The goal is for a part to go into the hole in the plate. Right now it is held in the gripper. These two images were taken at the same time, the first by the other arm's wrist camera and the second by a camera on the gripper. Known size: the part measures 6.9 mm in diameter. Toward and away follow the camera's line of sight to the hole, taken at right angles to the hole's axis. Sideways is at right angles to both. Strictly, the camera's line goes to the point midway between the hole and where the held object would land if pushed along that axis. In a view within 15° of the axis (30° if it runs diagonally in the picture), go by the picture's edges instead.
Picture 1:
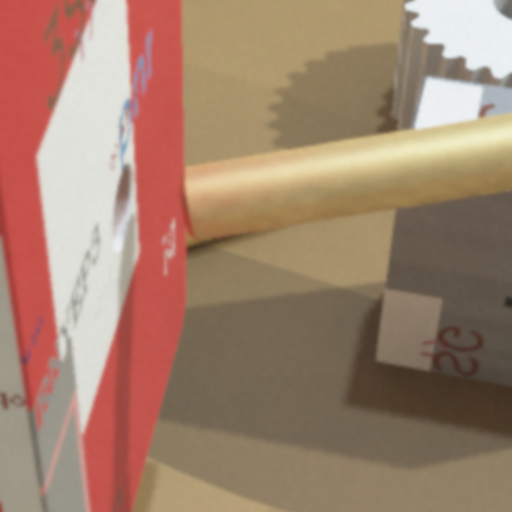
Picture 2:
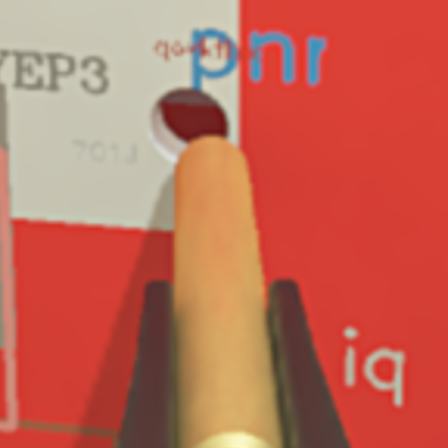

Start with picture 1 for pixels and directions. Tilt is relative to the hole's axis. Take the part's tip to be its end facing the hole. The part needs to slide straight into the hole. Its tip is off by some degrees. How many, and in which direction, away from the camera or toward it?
2.6 degrees, toward the camera.

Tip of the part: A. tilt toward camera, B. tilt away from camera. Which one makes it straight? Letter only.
B

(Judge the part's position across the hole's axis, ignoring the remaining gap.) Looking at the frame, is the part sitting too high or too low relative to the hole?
Too high

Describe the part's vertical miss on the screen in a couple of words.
Too far up

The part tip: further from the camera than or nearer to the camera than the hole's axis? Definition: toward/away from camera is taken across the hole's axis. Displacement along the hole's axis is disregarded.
further
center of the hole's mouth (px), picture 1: x=122, y=207
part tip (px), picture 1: x=184, y=205
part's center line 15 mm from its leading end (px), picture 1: x=343, y=179
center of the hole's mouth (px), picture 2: x=188, y=126
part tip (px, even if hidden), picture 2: x=210, y=171
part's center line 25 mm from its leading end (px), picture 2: x=216, y=255
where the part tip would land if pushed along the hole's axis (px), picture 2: x=222, y=148
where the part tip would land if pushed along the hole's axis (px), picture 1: x=131, y=198

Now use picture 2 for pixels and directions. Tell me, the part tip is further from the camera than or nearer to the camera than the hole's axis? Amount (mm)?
0 mm
